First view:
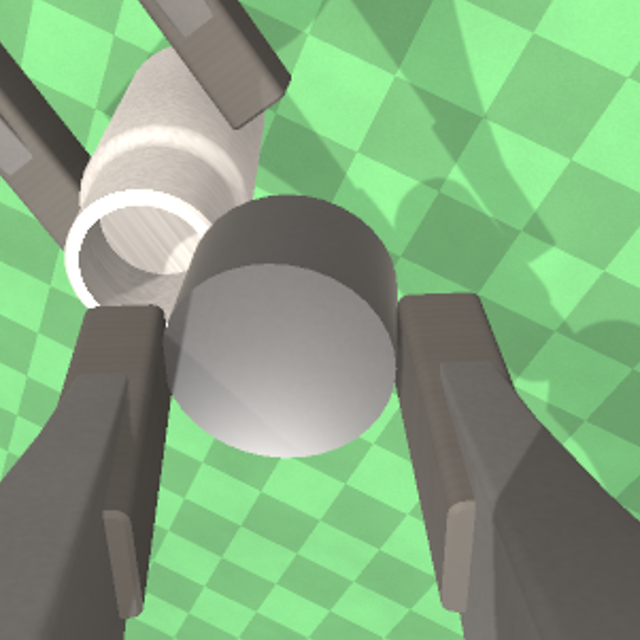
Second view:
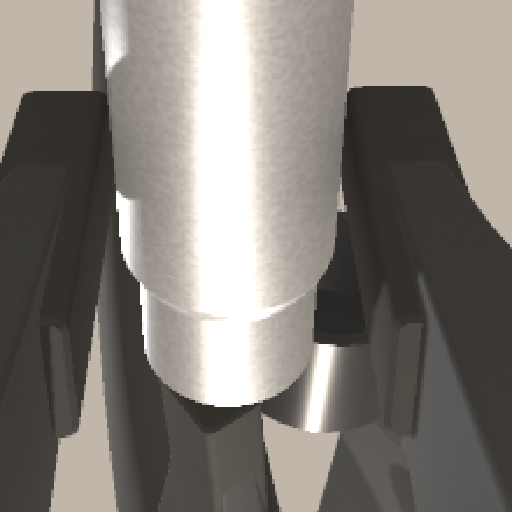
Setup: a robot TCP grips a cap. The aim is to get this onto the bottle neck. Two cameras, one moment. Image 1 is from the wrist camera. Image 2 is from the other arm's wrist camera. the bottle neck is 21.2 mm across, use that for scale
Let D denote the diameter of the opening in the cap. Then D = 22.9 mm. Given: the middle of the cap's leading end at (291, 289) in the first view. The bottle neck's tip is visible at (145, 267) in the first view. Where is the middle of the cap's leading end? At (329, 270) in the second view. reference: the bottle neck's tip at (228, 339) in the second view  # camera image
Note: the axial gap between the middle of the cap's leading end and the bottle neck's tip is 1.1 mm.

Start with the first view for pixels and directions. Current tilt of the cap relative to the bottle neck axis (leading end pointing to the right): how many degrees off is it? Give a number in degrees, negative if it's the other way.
3.8
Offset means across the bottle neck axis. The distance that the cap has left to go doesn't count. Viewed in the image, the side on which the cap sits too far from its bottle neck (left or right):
Right
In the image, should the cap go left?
Yes
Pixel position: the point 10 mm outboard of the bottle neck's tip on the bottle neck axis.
(132, 306)
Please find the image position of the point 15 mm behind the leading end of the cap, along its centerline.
(278, 355)
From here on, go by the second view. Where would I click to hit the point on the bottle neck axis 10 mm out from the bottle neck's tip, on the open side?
(228, 389)
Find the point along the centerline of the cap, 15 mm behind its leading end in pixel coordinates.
(316, 346)
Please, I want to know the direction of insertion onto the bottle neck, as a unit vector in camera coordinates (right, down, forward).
[-0.02, -0.80, -0.60]
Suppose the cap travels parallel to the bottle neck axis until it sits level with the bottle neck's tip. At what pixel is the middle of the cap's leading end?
(329, 265)
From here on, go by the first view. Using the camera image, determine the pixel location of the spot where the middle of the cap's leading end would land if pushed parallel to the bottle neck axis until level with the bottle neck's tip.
(292, 284)
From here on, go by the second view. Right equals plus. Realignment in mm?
-12.8 mm
